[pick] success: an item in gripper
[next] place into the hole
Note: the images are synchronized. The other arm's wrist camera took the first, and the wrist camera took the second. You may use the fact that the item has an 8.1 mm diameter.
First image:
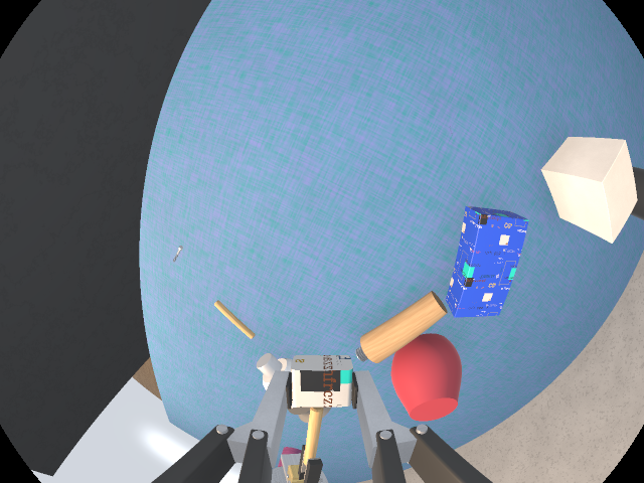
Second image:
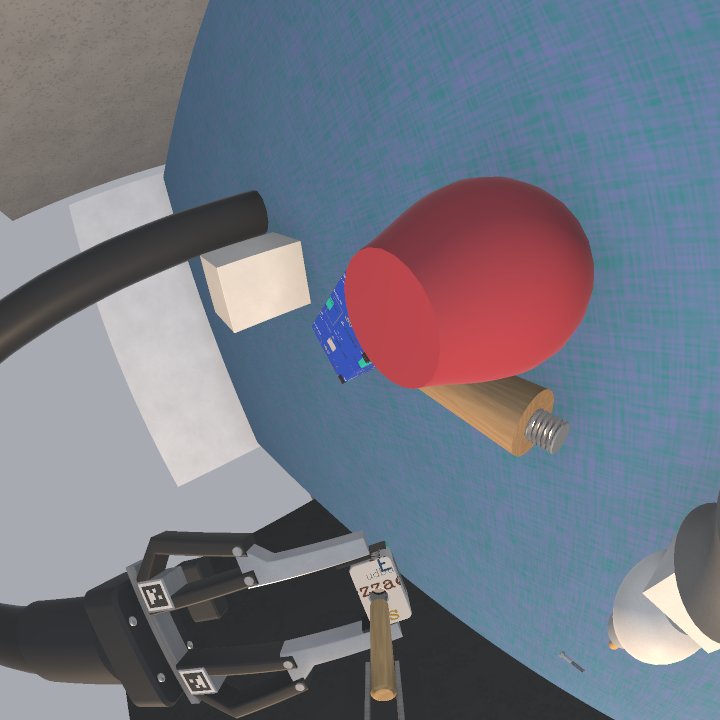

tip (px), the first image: [317, 406]
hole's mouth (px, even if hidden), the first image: [319, 399]
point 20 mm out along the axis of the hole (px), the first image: [320, 422]
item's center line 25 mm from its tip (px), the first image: [313, 433]
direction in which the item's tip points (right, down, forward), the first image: [0.11, -0.99, 0.07]
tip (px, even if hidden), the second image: [379, 605]
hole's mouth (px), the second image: [379, 596]
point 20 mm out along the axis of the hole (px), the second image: [379, 615]
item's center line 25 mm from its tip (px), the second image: [380, 636]
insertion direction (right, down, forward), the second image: [0.03, 0.19, 0.98]
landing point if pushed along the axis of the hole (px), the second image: [379, 600]
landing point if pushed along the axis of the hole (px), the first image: [317, 400]

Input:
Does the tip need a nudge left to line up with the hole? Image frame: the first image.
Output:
no

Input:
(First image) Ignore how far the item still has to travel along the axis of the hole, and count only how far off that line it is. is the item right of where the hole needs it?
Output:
no

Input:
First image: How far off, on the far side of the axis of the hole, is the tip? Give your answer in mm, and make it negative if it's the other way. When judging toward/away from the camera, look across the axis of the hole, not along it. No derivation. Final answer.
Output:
-1

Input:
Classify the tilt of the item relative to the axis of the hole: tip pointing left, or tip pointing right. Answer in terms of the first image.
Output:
right
